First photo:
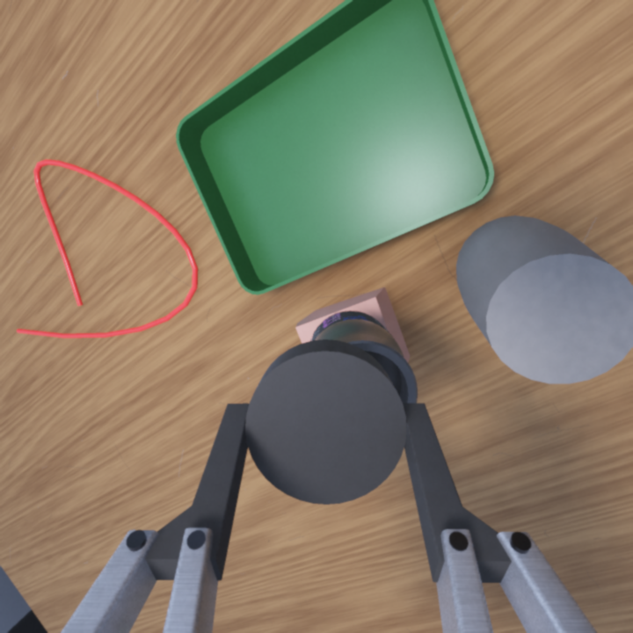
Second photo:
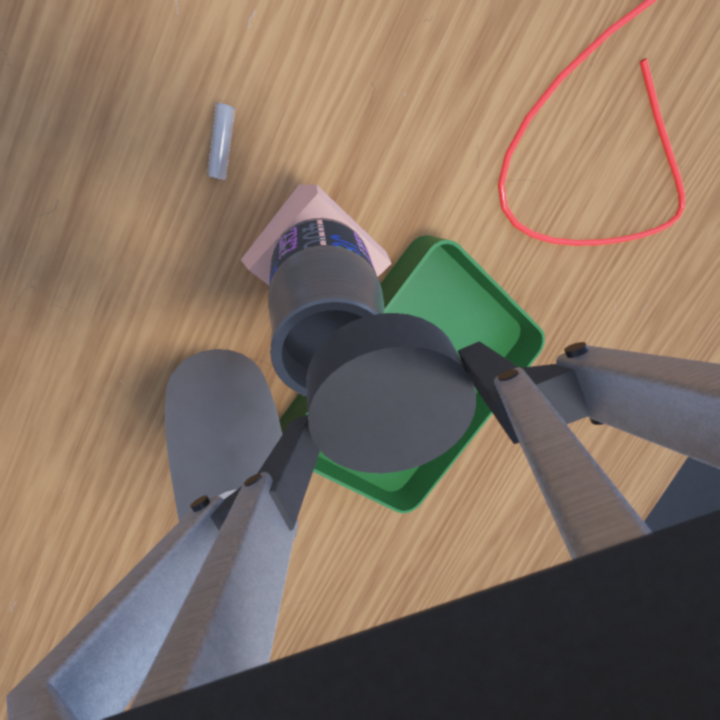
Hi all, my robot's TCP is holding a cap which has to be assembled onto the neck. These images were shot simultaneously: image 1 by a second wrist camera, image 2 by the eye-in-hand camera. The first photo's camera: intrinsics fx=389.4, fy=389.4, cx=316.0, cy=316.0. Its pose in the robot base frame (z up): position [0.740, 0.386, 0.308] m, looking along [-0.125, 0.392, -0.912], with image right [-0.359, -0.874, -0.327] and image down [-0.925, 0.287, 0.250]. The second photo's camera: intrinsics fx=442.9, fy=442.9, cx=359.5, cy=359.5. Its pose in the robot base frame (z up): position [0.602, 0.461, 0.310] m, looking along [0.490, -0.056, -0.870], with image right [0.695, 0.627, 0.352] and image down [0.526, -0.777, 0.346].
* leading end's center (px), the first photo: (325, 408)
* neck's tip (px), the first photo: (362, 395)
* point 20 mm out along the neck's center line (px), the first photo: (367, 412)
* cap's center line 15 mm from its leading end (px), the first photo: (325, 424)
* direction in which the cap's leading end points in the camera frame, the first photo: [0.02, -0.14, 0.99]
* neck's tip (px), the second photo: (332, 354)
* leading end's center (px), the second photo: (383, 379)
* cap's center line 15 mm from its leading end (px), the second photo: (390, 407)
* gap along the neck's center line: 22.9 mm
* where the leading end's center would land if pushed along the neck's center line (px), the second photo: (373, 343)
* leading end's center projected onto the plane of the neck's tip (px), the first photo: (325, 388)
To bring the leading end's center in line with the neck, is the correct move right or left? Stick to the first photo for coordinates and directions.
right
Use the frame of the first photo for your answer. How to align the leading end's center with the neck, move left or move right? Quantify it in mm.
right, 15.9 mm
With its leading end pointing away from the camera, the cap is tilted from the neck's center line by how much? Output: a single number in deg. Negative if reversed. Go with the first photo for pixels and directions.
0
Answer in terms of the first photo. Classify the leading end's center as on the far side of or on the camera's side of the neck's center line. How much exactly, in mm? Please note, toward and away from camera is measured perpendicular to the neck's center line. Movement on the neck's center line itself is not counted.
camera's side, 5.2 mm
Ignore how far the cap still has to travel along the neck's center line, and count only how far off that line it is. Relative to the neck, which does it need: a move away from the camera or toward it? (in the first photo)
away
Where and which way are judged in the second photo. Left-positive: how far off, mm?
-16.6 mm
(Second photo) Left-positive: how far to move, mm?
16.6 mm
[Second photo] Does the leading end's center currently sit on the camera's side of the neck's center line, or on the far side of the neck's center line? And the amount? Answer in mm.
camera's side, 1.5 mm
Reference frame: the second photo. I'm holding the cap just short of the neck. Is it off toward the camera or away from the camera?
It's off toward the camera.
